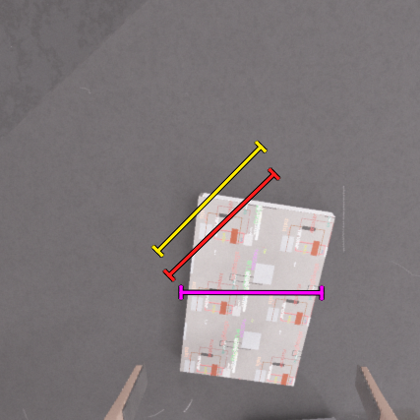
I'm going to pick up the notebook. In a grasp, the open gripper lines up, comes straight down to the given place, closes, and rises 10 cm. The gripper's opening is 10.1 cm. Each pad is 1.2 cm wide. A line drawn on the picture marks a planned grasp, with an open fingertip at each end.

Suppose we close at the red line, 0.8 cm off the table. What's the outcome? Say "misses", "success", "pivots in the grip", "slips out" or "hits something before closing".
slips out
